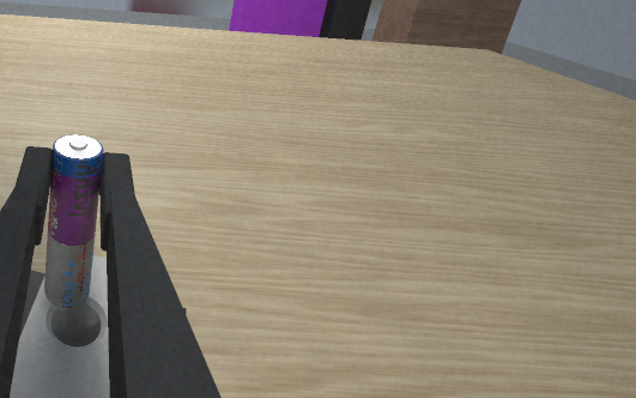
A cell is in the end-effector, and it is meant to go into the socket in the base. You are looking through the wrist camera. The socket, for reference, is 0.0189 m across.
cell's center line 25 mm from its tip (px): (70, 238)
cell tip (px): (66, 289)
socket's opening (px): (76, 319)
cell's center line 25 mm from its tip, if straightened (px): (70, 238)
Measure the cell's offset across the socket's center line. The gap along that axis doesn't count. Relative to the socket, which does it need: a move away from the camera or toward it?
toward
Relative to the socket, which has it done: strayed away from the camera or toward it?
away
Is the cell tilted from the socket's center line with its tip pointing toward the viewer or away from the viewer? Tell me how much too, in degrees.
toward, 0.1°
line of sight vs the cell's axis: 44.1°
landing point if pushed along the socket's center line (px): (66, 289)
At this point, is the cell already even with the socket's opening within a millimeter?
yes
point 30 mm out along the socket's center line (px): (82, 253)
